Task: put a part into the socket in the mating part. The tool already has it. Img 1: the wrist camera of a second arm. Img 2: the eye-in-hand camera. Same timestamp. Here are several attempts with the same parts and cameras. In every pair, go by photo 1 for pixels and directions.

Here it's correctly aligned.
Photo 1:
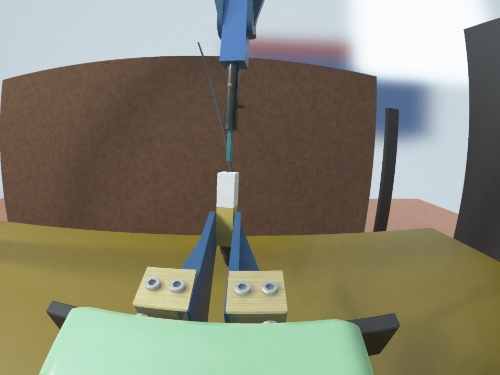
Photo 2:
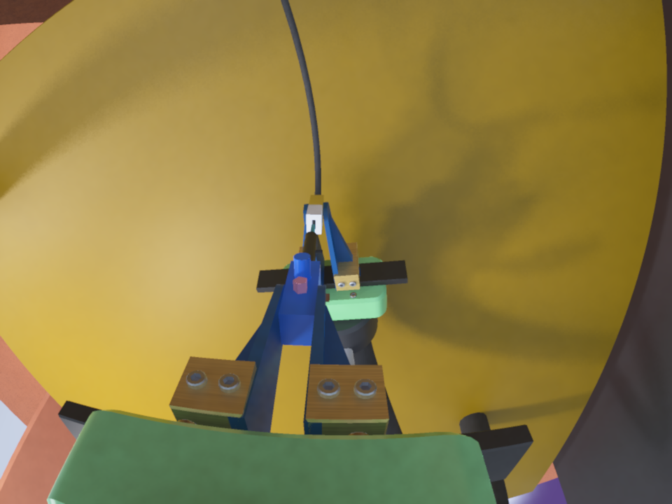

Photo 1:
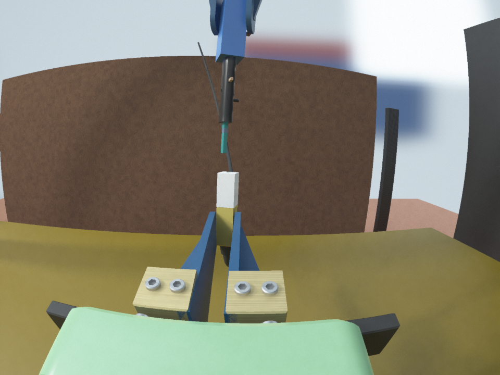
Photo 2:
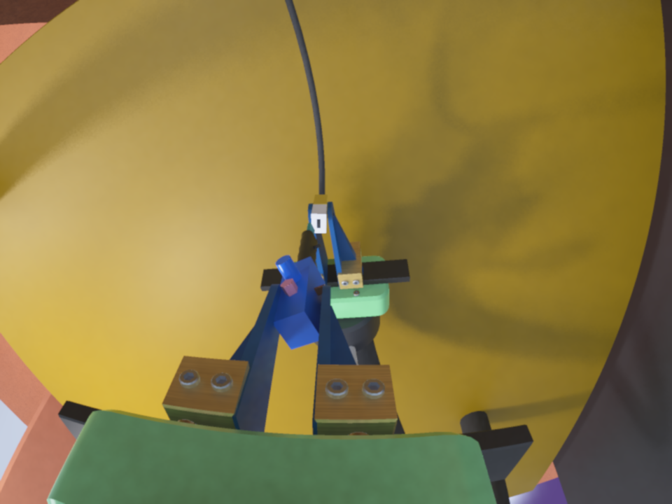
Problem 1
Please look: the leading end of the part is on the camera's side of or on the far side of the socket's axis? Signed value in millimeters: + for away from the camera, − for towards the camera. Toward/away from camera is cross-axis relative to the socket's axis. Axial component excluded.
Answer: 3
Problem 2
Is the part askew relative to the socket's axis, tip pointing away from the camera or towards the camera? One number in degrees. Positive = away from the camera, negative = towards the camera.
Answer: 1
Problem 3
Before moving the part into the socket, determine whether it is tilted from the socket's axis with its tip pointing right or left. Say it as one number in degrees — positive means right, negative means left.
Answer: 0
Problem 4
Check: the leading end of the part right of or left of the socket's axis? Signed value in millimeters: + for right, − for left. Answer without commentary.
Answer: -3

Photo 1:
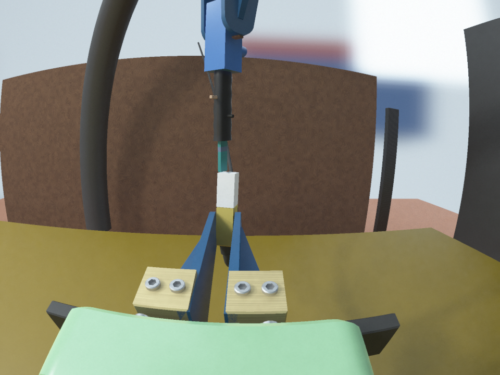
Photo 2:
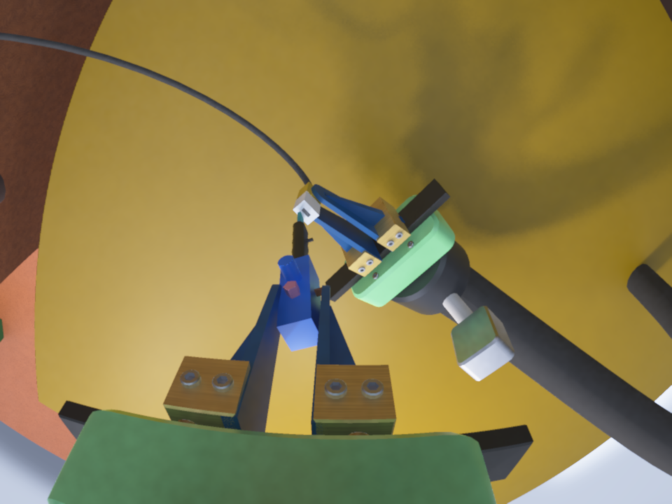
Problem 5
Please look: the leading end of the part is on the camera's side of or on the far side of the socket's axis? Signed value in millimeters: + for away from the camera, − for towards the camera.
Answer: 1
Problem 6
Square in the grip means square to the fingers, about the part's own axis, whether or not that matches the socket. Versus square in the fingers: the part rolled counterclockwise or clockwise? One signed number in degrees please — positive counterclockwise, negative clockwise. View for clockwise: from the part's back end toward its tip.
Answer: 17
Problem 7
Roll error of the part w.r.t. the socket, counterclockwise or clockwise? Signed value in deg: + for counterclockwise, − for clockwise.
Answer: -25
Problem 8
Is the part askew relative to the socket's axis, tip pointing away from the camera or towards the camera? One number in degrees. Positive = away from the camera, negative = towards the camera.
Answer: 8
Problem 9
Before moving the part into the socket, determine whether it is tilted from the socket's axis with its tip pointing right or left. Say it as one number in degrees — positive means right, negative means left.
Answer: 3
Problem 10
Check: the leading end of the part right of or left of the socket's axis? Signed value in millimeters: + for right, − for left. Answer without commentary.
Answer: -3

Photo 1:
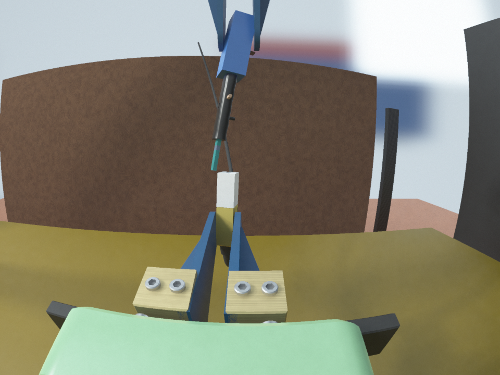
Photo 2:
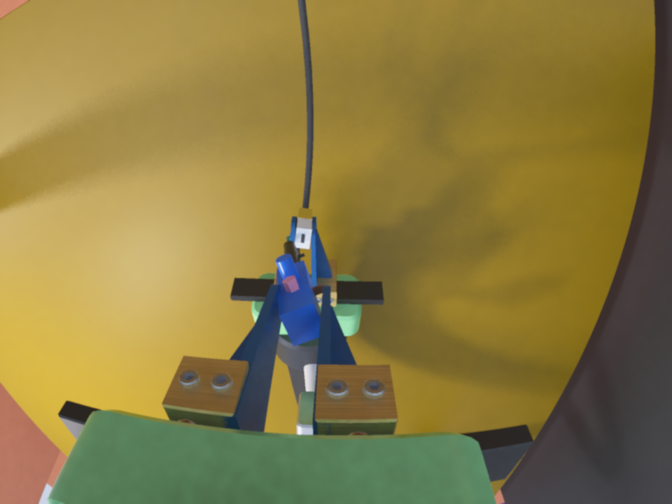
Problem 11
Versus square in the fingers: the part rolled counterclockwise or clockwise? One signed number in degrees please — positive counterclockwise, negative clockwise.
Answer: 19
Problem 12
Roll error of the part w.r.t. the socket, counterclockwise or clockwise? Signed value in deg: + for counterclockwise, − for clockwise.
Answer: 26
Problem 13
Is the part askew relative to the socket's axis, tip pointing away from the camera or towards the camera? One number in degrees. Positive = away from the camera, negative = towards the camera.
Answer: -3
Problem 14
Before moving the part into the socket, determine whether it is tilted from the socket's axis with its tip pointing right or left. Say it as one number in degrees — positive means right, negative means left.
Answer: -7
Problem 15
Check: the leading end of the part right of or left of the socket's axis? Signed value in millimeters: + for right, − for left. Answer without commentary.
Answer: -8

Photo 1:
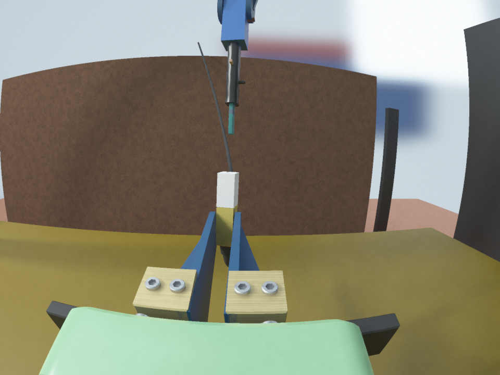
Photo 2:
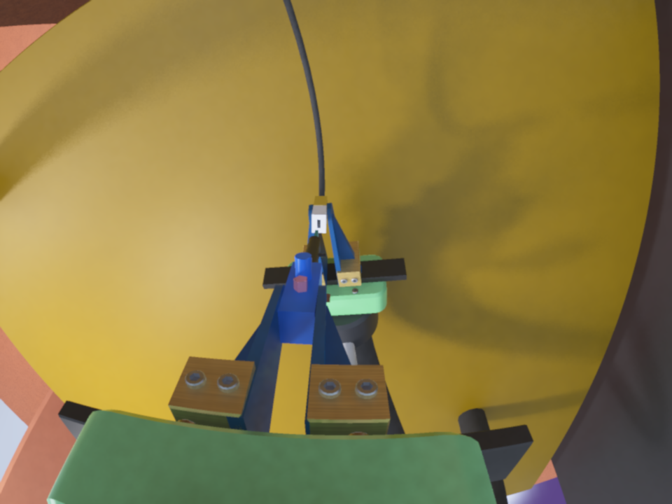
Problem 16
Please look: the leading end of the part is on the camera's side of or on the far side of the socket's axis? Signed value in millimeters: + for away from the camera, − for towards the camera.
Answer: 2
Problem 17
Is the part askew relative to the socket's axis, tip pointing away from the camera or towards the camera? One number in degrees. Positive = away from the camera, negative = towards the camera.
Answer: -3
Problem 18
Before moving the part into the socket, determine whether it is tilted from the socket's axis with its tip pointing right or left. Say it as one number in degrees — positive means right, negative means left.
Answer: 1
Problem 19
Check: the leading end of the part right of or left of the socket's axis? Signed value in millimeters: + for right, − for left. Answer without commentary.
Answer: 0
